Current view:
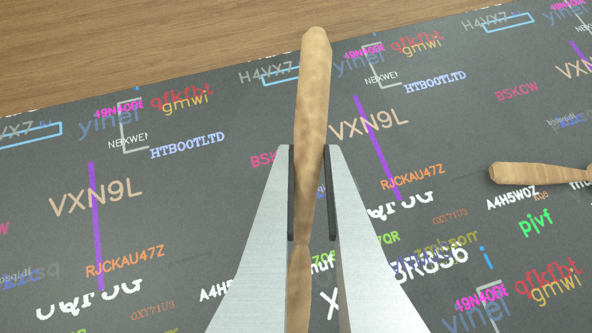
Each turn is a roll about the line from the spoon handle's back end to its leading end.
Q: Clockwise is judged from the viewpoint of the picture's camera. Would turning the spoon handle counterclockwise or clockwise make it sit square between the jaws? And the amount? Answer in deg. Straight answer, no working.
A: Clockwise, 16.7 deg

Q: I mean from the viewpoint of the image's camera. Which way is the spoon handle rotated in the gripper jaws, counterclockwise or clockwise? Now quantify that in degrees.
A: Counterclockwise, 16.7 deg
